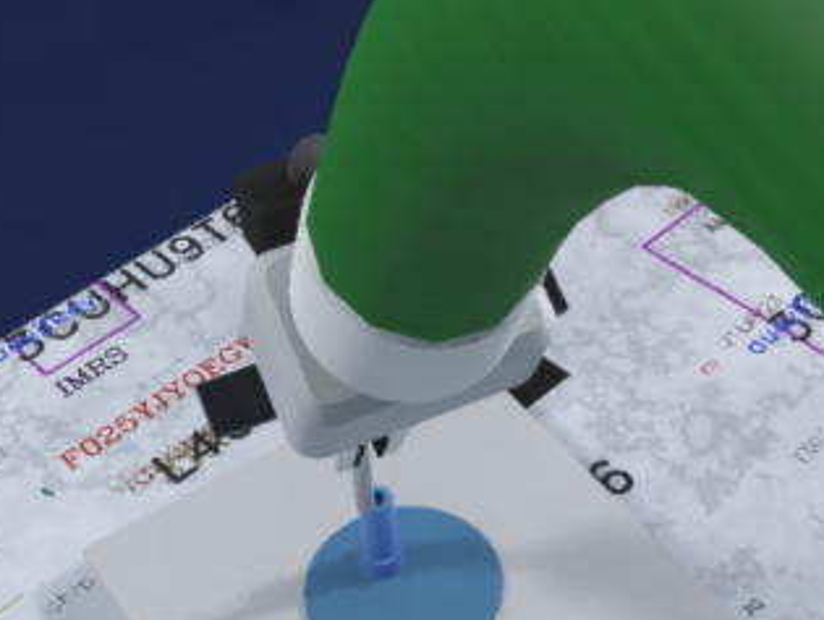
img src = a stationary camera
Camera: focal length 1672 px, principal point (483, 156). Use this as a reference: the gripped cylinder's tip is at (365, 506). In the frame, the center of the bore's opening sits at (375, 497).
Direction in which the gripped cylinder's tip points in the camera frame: [0.03, 0.79, 0.62]

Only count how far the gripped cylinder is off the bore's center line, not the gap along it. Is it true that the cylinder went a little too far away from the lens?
No

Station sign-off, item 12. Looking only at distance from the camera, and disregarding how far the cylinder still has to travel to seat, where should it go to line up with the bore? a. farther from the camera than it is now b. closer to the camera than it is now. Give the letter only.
a

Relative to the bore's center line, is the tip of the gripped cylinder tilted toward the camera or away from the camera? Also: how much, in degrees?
0 degrees
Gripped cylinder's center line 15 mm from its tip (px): (362, 478)
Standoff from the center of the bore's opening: 1.4 mm
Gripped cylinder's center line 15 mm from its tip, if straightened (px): (362, 478)
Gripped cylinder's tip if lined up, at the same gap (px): (375, 495)
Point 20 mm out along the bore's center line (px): (371, 461)
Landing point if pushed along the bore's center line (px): (366, 508)
